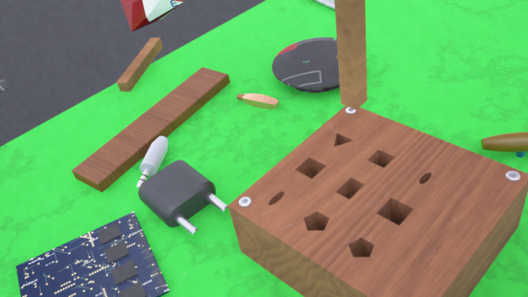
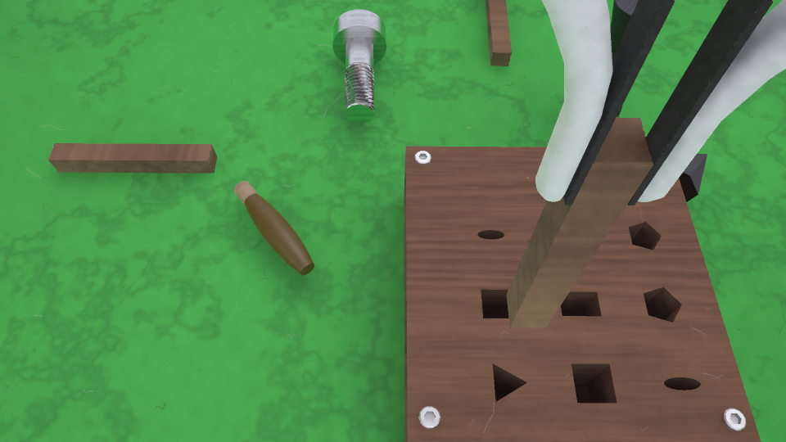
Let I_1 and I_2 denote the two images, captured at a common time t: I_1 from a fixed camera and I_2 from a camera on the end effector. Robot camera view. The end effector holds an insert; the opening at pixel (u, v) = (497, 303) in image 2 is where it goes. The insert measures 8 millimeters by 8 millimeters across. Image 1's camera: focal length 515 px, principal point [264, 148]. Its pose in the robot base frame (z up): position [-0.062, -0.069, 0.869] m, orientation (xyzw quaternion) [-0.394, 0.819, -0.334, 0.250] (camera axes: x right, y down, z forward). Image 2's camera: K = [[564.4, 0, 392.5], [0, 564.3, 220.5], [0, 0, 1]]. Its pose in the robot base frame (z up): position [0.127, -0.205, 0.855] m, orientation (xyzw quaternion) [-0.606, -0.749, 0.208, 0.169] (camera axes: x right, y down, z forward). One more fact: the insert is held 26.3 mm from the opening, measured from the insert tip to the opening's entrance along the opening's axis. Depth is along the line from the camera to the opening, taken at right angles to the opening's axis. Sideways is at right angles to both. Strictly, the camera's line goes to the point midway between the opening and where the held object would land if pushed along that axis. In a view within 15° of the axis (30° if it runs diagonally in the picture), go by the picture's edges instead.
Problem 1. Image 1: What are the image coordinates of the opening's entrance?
[381, 158]
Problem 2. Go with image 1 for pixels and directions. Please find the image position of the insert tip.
[354, 102]
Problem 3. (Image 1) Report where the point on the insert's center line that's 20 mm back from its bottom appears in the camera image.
[352, 62]
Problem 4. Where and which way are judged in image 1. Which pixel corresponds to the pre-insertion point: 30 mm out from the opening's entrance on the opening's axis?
[381, 104]
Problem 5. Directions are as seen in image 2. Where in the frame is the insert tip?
[525, 311]
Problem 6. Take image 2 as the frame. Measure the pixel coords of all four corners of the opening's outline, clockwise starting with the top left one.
[481, 288], [511, 289], [514, 318], [483, 317]
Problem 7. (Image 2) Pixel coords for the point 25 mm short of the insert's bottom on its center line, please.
[552, 260]
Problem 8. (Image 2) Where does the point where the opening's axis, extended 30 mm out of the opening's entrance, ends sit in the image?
[518, 252]
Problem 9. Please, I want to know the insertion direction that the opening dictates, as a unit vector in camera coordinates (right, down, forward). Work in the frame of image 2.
[0.00, 0.52, 0.86]
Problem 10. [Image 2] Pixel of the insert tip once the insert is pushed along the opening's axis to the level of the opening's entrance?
[505, 348]
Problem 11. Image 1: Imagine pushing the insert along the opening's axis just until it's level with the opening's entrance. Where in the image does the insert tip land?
[355, 148]
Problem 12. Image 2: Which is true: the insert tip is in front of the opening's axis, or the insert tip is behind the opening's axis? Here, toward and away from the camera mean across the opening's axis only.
In front
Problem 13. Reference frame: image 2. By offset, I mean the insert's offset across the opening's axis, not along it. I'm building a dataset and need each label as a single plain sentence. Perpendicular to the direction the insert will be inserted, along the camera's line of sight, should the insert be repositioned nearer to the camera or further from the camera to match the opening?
It should be repositioned further from the camera.
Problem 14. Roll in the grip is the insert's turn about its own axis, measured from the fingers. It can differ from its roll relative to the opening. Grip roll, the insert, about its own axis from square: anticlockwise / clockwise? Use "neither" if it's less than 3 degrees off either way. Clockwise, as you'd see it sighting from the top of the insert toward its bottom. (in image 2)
neither
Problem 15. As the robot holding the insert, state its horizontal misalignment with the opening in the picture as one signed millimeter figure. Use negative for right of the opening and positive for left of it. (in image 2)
-6.9 mm
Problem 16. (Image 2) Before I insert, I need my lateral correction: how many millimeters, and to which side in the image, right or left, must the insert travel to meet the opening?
6.9 mm, left
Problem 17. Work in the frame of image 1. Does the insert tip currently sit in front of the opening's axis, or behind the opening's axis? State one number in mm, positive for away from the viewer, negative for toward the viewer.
6.8
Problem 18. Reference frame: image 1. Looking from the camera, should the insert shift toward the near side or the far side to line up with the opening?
Near side
